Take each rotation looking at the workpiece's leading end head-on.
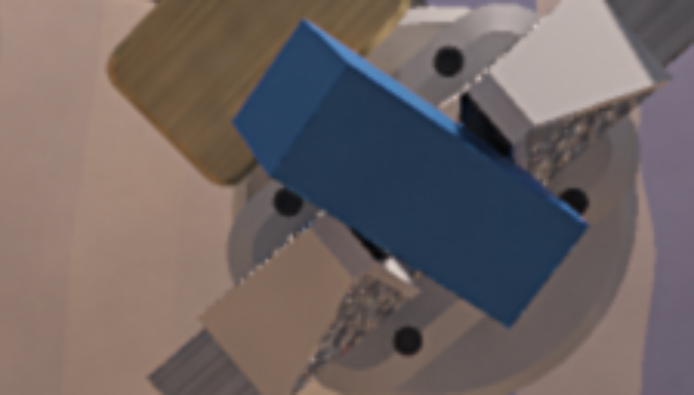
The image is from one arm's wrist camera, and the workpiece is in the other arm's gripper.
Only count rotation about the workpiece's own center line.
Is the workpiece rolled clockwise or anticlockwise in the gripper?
anticlockwise
